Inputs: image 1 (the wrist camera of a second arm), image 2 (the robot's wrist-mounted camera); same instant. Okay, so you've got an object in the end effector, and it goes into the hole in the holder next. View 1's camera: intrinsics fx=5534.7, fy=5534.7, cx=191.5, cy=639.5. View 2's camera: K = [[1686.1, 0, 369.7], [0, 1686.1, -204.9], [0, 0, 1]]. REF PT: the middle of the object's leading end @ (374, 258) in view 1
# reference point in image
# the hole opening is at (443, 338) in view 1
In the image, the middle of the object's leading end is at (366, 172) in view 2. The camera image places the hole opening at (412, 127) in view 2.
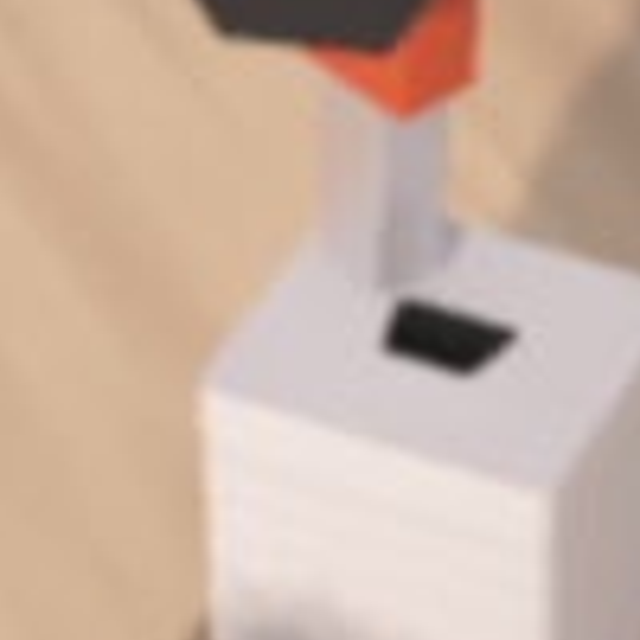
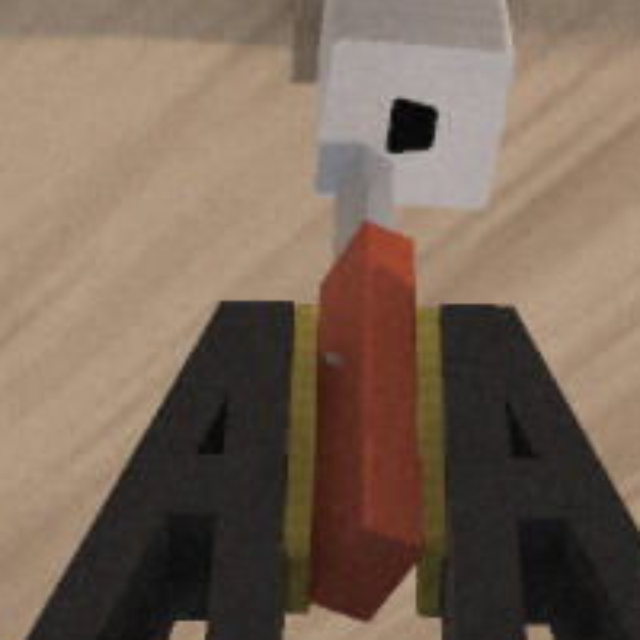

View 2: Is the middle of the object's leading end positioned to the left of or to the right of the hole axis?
left
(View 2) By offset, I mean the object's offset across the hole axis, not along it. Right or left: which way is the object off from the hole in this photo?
It's off to the left.
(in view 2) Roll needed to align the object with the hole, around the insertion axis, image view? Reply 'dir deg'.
ccw 22
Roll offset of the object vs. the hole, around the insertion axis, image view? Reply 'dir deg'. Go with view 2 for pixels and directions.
cw 22
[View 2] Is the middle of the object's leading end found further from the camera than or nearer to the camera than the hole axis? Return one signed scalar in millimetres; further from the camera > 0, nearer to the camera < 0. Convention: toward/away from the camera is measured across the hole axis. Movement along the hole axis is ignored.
3.3
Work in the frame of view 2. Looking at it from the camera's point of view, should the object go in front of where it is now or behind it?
front
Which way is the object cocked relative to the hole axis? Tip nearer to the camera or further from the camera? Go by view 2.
further
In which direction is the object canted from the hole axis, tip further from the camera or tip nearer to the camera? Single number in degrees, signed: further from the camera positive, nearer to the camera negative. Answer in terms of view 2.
2
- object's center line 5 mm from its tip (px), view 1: (377, 137)
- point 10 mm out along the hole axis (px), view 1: (441, 90)
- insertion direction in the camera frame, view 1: [0.04, 0.72, 0.69]
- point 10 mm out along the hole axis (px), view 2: (418, 244)
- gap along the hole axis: 0.2 mm
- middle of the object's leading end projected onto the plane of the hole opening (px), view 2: (366, 169)
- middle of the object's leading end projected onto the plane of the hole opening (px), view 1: (374, 264)
